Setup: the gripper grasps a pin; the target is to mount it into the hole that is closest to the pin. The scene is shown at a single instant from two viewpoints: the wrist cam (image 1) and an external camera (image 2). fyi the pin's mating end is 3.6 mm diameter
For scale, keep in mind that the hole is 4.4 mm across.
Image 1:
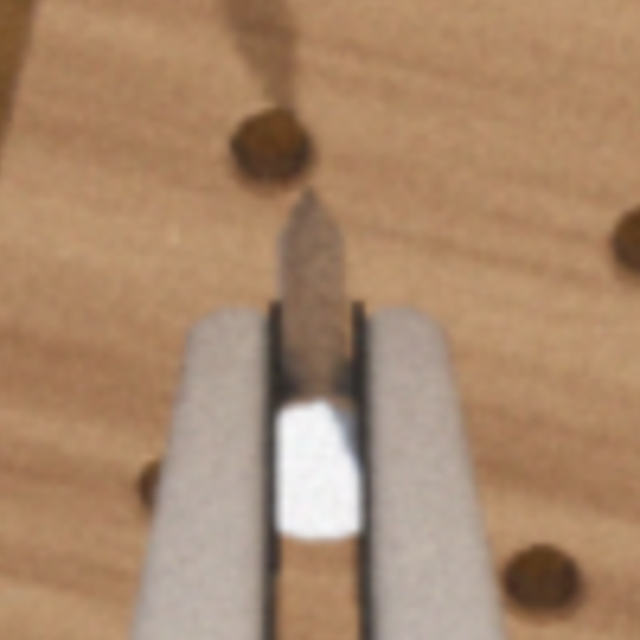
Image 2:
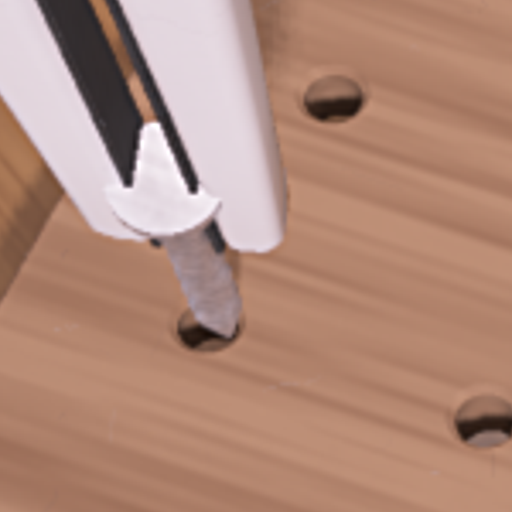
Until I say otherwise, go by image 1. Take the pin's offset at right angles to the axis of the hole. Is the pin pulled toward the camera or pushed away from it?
pushed
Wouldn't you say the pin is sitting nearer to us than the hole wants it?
No
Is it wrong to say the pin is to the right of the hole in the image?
No
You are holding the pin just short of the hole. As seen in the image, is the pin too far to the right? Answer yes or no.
Yes
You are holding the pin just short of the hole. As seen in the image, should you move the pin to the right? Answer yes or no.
No
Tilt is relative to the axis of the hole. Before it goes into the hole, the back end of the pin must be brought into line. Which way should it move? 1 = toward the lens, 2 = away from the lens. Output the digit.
1
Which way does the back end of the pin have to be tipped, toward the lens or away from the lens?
Toward the lens
